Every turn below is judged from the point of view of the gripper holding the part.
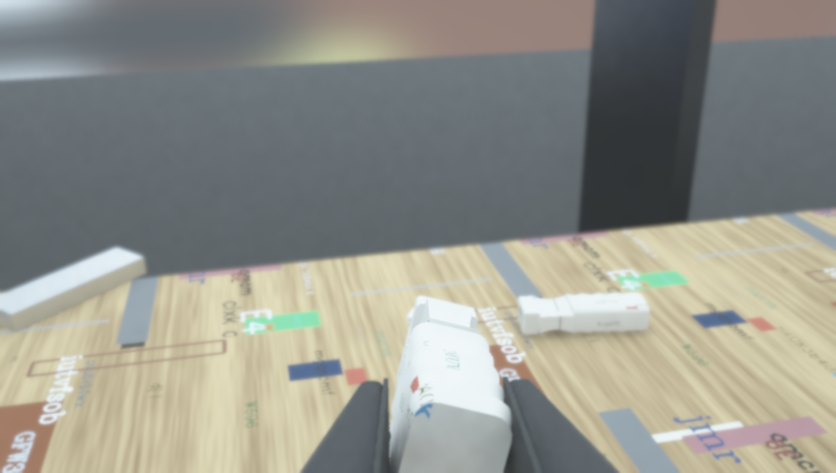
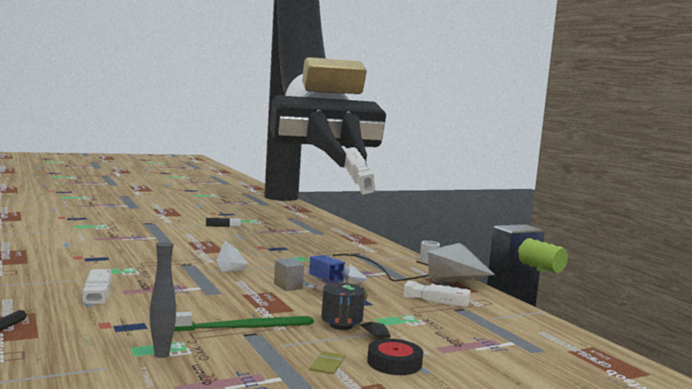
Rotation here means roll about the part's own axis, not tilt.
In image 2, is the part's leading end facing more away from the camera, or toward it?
Toward
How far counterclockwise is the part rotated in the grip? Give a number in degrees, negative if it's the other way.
-15
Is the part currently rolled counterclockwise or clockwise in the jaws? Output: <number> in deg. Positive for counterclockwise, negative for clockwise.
-15
